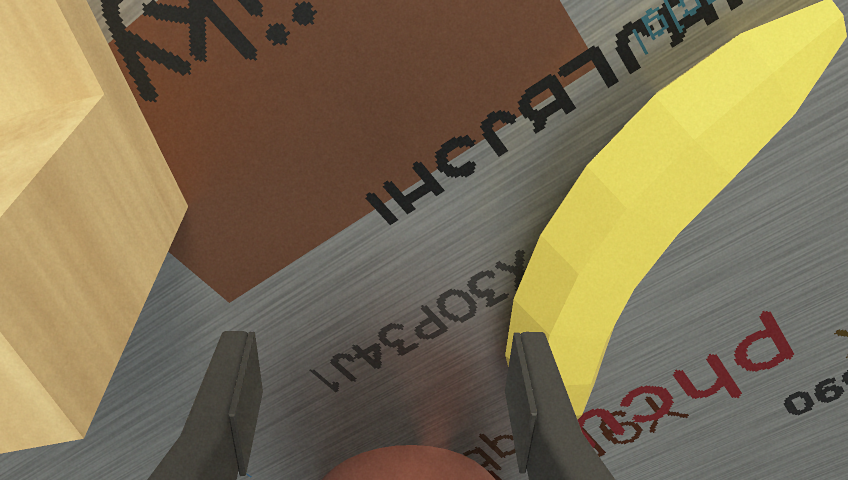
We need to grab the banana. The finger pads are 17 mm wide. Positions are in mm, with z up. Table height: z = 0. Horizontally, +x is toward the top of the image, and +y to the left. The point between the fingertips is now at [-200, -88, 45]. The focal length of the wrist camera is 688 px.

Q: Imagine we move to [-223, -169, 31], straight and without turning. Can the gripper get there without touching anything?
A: Yes

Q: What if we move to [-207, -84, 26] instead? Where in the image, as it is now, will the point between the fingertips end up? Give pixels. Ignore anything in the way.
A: [371, 321]

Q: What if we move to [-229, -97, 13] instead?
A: [424, 352]
